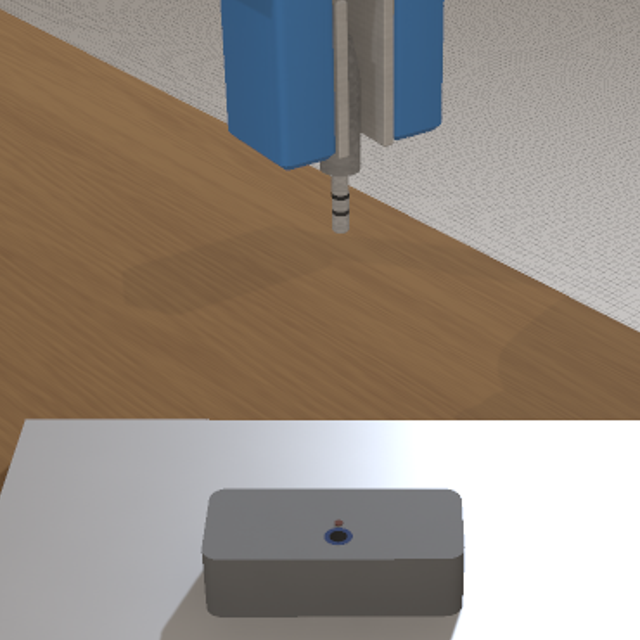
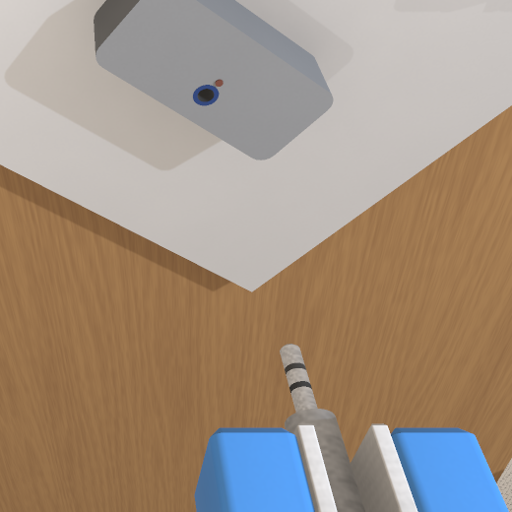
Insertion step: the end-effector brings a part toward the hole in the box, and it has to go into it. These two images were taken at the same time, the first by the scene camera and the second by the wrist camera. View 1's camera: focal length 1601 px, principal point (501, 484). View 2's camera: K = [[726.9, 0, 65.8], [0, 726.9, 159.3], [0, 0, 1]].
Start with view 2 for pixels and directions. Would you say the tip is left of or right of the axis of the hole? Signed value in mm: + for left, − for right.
-3.7
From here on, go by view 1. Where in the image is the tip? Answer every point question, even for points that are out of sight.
(340, 231)
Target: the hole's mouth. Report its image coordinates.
(338, 536)
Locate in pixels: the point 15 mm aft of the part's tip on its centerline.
(340, 163)
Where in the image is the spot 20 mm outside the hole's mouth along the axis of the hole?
(336, 466)
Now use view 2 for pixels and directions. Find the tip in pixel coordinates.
(289, 347)
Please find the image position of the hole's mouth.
(205, 95)
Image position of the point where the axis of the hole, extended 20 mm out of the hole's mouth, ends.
(218, 145)
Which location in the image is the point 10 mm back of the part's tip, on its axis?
(303, 399)
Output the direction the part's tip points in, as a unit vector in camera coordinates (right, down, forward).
[-0.01, -0.66, 0.75]
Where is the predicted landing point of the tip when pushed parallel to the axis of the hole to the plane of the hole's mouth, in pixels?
(219, 90)
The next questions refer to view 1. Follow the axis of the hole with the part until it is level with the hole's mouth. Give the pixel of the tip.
(346, 527)
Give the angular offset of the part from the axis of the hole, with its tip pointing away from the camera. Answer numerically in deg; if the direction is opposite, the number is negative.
0
